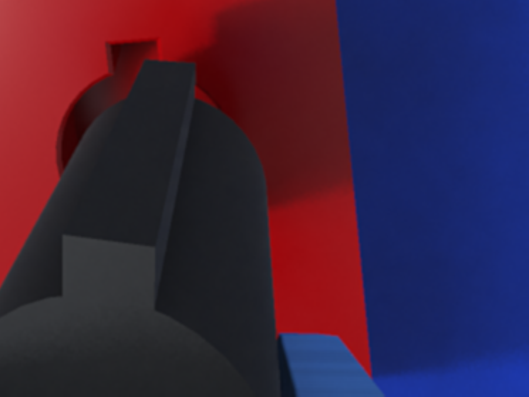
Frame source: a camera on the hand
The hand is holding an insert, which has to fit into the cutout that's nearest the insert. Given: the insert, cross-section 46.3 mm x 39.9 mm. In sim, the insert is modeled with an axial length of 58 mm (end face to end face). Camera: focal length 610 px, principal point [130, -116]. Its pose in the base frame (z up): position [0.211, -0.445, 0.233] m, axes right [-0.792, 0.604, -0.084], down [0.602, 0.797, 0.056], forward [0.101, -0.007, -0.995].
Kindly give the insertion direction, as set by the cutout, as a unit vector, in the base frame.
[0.00, 0.00, -1.00]
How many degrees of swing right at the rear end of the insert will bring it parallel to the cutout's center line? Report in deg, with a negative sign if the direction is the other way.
6
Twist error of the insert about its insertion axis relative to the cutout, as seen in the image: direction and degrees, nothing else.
clockwise 7°
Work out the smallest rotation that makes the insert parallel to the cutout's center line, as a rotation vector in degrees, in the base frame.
[-3, -5, 0]
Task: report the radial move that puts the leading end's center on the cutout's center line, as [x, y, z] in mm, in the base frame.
[5.6, -1.7, 0.0]
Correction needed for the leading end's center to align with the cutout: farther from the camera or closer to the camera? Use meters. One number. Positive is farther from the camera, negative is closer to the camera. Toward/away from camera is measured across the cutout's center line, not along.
0.0025
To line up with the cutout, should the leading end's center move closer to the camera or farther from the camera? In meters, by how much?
0.0025 m farther
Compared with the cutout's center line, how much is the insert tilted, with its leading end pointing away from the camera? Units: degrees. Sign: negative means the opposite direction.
-1
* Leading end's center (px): [167, 186]
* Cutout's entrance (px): [145, 155]
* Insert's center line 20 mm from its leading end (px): [153, 250]
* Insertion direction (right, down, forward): [0.08, -0.06, 0.99]
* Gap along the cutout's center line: 0.0163 m
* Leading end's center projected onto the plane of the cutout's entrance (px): [169, 148]
